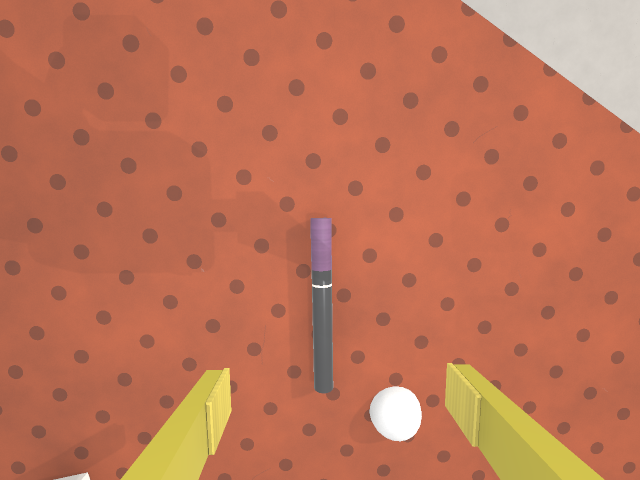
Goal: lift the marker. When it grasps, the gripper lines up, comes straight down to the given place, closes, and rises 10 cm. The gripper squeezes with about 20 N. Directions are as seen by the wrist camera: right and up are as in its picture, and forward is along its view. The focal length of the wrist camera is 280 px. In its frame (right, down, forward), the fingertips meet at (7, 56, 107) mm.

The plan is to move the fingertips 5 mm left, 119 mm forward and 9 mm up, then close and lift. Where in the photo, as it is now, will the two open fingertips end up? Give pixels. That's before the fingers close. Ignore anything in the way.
(272, 299) and (374, 297)

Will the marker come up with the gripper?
Yes

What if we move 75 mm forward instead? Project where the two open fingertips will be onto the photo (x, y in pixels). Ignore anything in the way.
(267, 327) and (394, 325)

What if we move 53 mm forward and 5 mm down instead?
(260, 348) and (404, 345)

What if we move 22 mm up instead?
(230, 331) and (445, 327)
